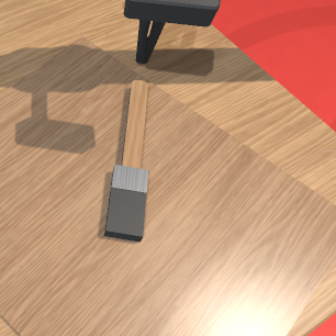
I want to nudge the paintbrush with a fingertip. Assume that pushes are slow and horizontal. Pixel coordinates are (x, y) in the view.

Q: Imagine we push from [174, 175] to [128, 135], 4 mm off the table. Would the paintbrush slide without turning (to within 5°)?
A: No
